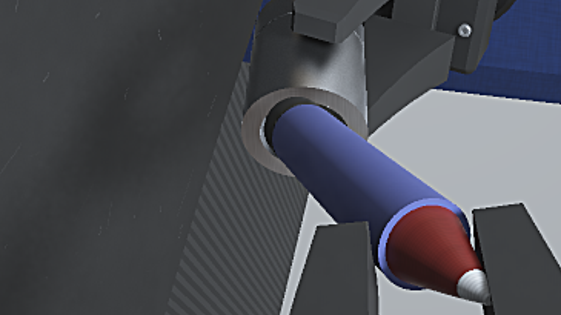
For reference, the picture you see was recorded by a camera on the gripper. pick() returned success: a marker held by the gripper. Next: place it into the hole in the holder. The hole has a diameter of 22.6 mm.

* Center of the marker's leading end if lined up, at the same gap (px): (303, 160)

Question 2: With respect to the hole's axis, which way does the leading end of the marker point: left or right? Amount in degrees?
16° left
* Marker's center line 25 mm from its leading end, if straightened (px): (289, 207)
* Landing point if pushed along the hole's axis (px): (295, 101)
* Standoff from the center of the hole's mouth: 9 mm
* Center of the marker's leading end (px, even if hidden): (294, 126)
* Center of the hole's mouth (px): (304, 135)

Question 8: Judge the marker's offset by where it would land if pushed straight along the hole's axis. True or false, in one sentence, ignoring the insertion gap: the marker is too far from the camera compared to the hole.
False, it is not too far from the camera.

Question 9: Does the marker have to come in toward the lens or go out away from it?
out

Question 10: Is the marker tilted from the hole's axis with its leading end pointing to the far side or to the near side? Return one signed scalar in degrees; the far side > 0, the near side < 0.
30

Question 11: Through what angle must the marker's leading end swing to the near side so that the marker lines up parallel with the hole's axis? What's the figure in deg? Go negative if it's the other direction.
30
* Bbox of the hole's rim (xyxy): [260, 102, 349, 165]
